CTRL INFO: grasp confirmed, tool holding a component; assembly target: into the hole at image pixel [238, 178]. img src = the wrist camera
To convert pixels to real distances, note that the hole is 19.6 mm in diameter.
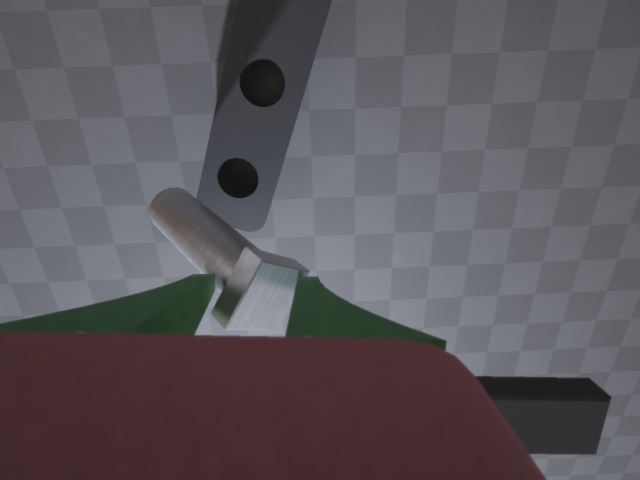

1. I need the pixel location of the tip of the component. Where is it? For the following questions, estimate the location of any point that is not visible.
[170, 206]
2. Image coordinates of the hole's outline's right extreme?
[258, 178]
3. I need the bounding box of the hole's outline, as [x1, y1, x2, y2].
[217, 158, 258, 198]
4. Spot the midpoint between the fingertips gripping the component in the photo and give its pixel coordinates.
[256, 282]
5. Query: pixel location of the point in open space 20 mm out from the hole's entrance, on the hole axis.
[229, 190]
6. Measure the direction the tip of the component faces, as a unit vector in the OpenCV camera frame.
[-0.67, -0.45, 0.59]
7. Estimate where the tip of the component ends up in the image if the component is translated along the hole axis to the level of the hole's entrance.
[187, 190]
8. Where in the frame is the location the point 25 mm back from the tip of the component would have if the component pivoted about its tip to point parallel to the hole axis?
[146, 229]
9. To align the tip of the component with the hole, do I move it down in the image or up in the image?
up
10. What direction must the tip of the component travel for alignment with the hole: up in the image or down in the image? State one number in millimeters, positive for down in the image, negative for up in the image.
-6
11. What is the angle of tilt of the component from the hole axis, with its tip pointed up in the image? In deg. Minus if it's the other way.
9
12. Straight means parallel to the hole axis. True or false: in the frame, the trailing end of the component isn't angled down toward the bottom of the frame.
False
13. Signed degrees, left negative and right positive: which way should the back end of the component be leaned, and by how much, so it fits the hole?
-41°
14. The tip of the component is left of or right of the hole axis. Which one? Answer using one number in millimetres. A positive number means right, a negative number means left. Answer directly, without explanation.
-25
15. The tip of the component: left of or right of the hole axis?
left
